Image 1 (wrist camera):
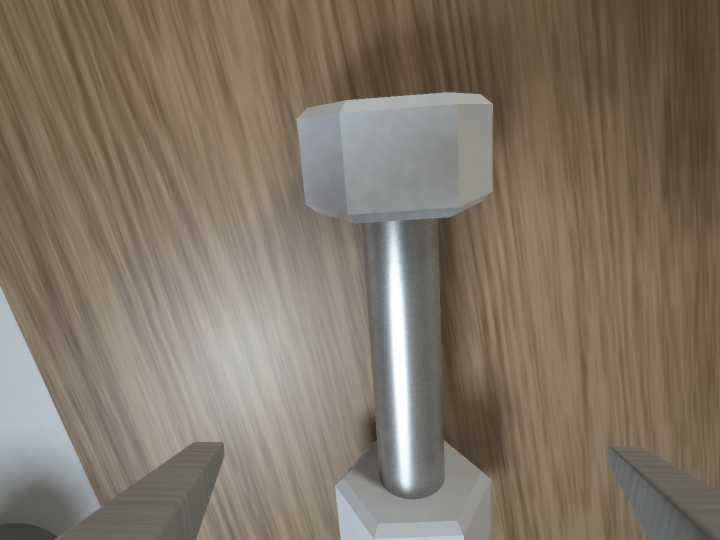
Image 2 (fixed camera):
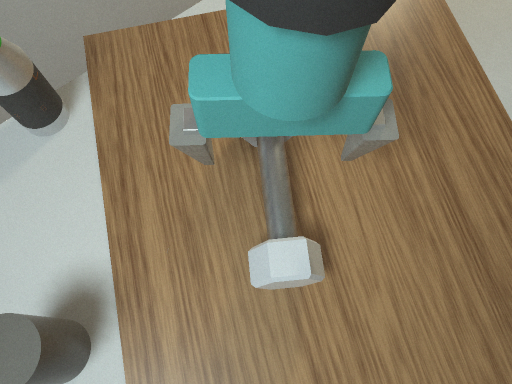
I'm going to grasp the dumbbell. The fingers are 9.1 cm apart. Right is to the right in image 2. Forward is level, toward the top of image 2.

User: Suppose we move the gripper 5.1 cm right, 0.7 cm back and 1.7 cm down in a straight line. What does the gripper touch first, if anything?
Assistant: Nothing
